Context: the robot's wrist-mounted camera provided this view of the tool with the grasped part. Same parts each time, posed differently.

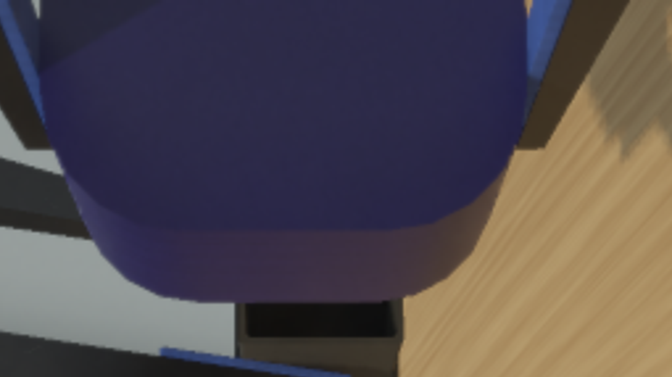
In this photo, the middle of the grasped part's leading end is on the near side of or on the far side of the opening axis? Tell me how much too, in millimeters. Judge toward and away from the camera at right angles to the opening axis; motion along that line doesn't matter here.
Far side, 1.8 mm

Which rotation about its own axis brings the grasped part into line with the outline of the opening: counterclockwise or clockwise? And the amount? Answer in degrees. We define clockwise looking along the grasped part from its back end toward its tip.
0 degrees

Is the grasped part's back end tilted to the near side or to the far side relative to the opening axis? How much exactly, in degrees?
0 degrees

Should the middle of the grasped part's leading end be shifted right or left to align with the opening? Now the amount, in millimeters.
Right, 6.2 mm

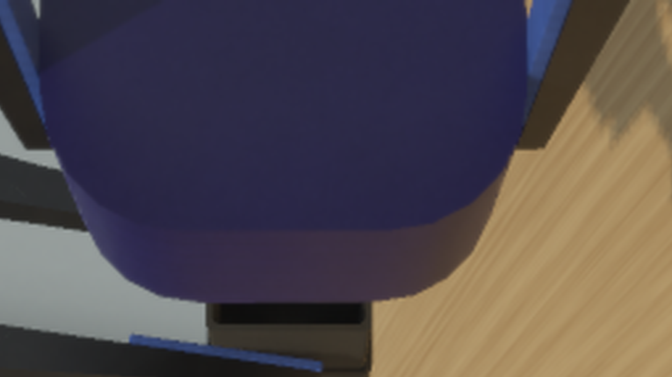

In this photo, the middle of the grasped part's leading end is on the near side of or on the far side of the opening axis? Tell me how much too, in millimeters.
0.0 mm

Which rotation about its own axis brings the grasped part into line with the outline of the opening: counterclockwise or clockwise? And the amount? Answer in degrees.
0 degrees

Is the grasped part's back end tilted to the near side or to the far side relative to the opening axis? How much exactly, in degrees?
0 degrees

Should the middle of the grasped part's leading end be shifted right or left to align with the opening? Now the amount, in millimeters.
0.0 mm

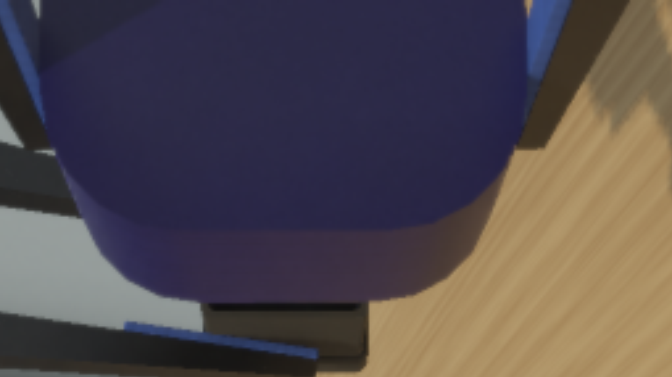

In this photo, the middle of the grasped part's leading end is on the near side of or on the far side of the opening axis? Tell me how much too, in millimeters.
Near side, 2.0 mm

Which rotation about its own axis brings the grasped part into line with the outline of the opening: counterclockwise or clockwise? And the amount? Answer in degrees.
0 degrees

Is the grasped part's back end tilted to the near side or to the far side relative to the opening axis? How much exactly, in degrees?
0 degrees

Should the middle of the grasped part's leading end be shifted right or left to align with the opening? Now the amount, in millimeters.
Left, 0.7 mm

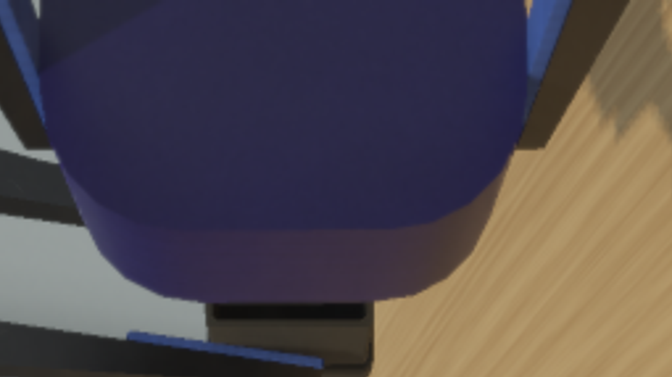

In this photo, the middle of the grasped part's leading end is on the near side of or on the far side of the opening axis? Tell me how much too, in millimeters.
Far side, 0.2 mm

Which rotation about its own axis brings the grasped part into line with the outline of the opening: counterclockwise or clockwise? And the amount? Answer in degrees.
0 degrees

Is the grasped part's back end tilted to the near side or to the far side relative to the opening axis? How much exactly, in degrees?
0 degrees

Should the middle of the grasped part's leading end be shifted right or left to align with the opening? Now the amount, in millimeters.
Right, 0.1 mm

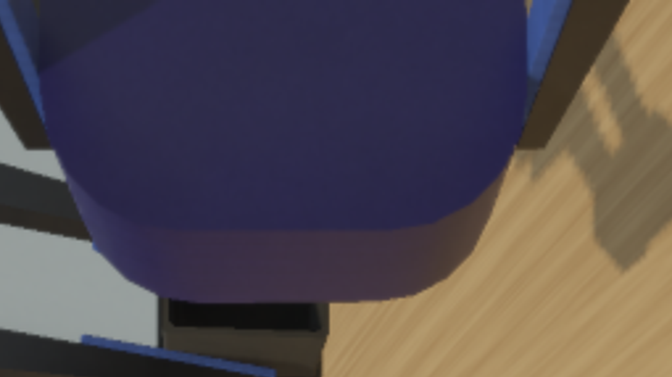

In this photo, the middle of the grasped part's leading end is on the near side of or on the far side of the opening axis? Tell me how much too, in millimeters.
Far side, 1.9 mm

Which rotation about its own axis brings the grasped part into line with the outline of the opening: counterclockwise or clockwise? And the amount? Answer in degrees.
0 degrees

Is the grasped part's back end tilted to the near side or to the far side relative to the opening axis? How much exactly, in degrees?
Near side, 3 degrees

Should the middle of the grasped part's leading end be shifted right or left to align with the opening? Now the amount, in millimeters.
Left, 6.7 mm

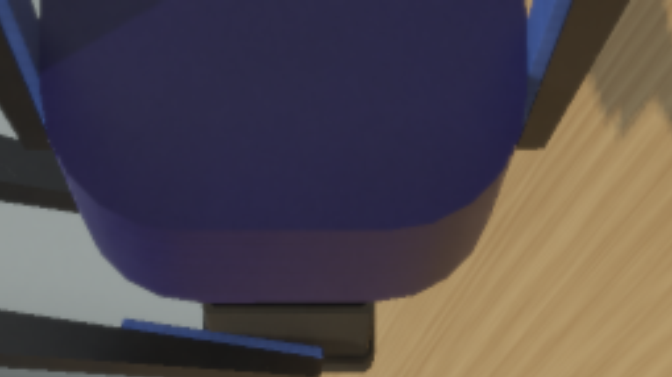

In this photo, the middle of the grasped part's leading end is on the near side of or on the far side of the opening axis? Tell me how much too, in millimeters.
0.0 mm

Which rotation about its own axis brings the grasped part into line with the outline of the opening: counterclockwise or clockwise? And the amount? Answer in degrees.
0 degrees

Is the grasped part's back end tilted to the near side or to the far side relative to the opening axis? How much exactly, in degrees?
Near side, 1 degree

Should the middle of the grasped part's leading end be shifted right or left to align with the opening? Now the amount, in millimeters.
0.0 mm

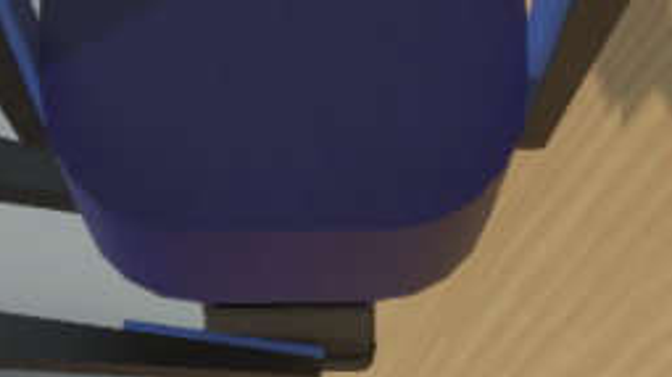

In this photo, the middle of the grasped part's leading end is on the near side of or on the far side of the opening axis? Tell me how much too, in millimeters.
Far side, 0.1 mm

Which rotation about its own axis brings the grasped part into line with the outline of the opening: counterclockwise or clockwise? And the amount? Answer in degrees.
0 degrees

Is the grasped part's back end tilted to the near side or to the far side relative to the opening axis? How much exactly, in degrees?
0 degrees

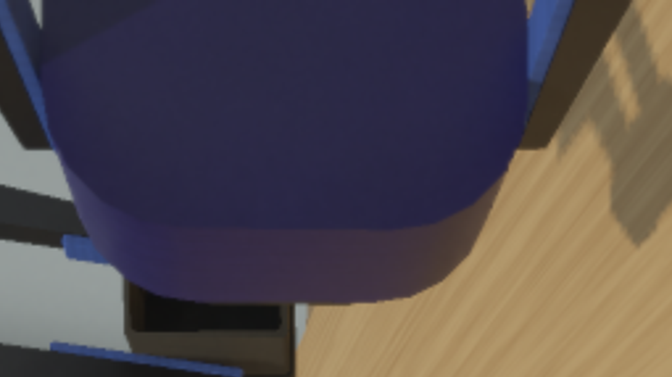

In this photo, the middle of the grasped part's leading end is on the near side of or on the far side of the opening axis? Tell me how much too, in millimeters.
Near side, 1.8 mm

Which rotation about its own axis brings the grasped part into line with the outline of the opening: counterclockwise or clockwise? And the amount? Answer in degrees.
0 degrees

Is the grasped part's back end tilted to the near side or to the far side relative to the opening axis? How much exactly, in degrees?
0 degrees

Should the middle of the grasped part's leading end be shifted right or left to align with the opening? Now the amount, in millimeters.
Left, 13.8 mm
